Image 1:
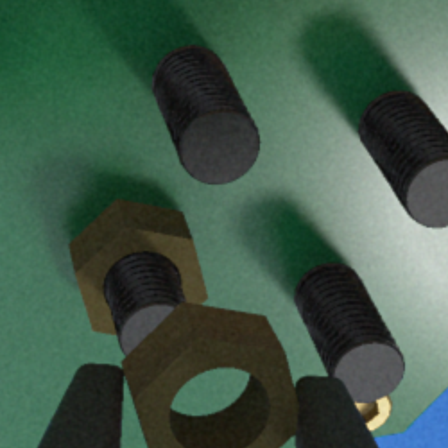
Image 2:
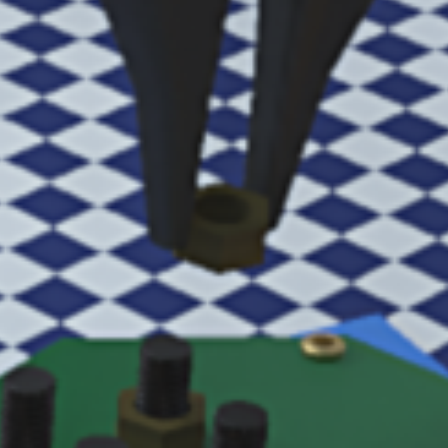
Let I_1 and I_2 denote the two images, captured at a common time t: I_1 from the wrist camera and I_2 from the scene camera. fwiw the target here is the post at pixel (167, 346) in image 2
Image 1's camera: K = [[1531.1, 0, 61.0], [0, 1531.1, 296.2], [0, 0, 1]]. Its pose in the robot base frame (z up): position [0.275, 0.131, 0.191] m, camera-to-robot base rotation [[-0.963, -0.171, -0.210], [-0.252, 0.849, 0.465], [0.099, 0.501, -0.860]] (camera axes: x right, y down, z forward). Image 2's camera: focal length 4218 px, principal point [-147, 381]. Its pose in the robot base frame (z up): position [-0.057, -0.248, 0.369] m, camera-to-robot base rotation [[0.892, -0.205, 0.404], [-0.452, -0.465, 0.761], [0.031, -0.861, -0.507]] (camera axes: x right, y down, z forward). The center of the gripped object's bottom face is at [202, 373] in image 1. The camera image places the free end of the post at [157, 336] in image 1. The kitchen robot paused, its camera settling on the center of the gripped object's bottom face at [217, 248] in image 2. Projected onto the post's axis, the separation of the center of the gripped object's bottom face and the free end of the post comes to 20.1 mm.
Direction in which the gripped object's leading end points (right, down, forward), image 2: [-0.05, 0.82, 0.57]

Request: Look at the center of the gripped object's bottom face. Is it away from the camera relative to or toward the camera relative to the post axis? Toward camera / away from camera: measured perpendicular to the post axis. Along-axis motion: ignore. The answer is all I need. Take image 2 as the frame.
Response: Toward

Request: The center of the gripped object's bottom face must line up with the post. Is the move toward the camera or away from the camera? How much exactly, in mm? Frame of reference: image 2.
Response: Away, 6.2 mm

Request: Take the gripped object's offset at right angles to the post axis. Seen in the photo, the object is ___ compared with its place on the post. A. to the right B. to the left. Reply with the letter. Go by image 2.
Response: A
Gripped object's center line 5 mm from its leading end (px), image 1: [215, 402]
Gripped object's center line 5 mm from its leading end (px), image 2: [221, 219]
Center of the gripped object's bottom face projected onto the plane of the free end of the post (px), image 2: [207, 370]
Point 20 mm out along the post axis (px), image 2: [176, 225]
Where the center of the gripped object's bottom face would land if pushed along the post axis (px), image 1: [165, 259]

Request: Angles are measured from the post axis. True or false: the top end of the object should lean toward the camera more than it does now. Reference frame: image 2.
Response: False

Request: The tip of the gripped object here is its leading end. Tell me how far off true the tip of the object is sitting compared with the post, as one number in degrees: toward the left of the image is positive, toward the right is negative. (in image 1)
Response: 2.8°

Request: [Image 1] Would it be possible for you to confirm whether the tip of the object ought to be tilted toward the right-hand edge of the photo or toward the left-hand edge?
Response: It ought to be tilted toward the right-hand edge.
